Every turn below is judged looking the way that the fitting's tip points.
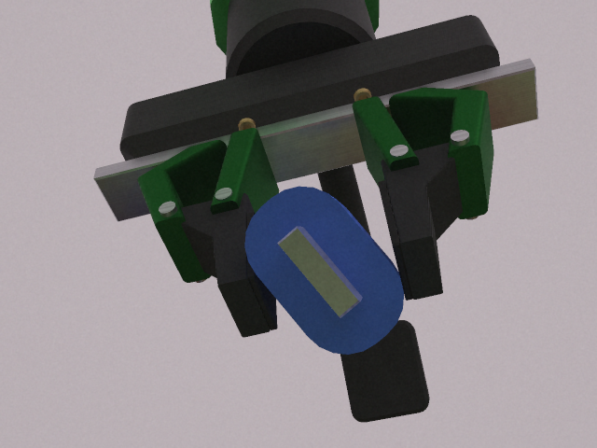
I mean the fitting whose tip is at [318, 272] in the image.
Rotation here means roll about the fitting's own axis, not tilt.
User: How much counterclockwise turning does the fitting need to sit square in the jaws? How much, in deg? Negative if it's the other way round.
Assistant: 27
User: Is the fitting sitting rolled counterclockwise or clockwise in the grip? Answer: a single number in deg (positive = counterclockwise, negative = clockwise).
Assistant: -27
